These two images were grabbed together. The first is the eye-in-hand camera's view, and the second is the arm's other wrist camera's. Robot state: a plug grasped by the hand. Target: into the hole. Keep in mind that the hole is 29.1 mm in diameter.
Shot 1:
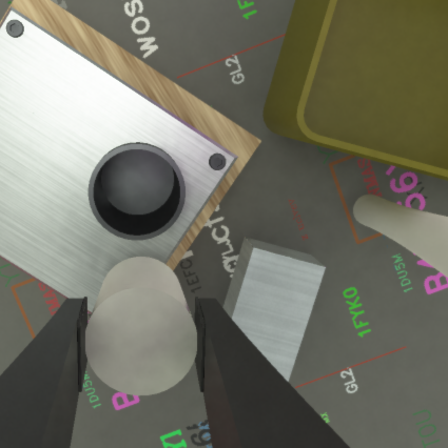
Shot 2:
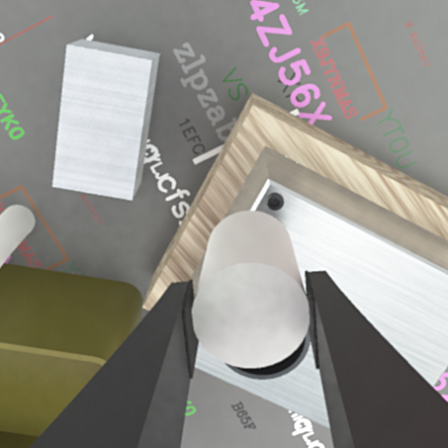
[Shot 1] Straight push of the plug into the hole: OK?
No. Shift the plug 1.4 mm left and 34.5 mm up in the image. Then guide it straight in.
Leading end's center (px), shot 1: [141, 296]
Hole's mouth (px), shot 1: [136, 192]
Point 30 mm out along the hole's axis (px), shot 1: [136, 206]
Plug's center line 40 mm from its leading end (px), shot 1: [141, 340]
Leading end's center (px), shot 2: [250, 250]
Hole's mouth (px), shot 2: [262, 338]
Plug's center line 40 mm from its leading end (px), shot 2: [250, 314]
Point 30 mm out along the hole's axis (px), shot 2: [265, 394]
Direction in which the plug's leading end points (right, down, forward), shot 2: [-0.01, -0.29, 0.96]
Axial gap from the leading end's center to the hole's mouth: 3.6 mm
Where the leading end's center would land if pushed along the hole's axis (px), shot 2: [250, 245]
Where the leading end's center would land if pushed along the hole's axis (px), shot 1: [141, 292]
